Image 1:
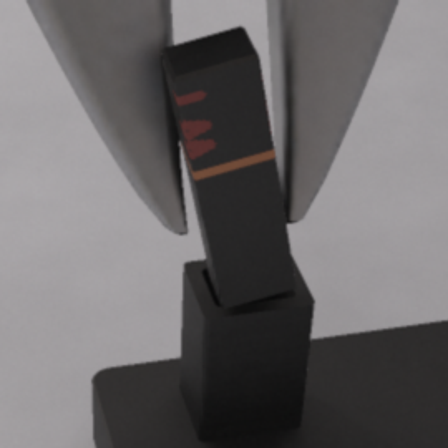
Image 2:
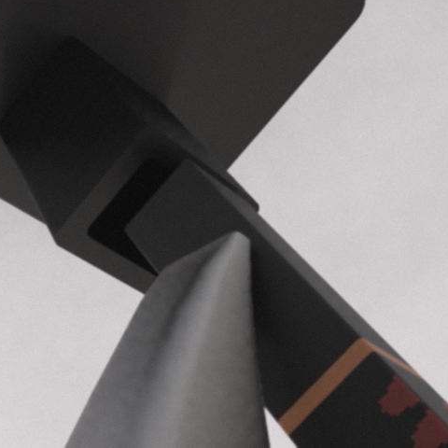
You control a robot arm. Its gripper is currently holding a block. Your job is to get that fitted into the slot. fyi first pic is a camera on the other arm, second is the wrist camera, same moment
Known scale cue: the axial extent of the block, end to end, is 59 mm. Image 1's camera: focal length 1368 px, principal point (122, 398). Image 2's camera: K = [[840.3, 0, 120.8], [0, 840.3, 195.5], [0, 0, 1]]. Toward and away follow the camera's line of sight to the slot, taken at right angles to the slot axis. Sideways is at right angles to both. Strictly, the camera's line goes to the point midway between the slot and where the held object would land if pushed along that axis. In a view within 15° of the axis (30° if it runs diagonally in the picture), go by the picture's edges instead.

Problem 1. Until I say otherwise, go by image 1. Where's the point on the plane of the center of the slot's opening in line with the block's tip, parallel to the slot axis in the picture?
(252, 293)
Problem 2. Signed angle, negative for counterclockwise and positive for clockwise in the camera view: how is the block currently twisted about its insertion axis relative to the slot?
2°
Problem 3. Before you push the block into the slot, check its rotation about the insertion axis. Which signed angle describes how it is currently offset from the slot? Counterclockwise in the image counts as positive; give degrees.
-2°
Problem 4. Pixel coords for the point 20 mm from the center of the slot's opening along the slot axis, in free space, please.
(253, 208)
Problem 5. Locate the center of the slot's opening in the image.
(248, 282)
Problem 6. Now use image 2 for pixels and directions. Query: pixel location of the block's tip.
(185, 213)
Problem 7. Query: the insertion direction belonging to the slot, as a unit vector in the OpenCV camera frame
[-0.33, -0.48, 0.81]
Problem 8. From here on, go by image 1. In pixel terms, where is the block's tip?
(253, 283)
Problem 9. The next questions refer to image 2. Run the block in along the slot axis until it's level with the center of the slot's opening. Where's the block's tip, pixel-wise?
(178, 203)
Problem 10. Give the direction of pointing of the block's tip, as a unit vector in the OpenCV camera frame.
[-0.47, -0.57, 0.68]
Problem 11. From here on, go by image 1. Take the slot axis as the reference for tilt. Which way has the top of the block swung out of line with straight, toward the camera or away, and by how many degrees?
Toward the camera, 4°
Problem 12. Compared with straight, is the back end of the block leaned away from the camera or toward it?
Toward the camera
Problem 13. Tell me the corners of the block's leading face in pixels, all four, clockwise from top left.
(213, 277), (280, 258), (294, 289), (225, 309)
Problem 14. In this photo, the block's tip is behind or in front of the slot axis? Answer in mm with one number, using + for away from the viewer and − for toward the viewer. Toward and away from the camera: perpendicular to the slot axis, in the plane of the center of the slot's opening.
-3.7
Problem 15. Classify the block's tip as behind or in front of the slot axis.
in front
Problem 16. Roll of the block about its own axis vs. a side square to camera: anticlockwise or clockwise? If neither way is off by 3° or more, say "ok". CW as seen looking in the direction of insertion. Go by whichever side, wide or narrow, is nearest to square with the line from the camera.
anticlockwise
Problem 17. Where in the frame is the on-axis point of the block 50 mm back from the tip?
(216, 91)
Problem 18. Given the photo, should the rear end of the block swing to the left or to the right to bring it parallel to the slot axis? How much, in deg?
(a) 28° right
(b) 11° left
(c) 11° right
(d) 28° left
c
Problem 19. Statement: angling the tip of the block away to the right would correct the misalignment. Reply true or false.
false
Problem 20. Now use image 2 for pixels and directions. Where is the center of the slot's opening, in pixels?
(161, 223)
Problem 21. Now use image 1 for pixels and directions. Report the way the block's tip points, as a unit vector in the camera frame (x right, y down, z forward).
[0.21, 0.70, 0.68]
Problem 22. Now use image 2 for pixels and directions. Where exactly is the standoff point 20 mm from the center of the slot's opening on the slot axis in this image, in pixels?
(220, 304)
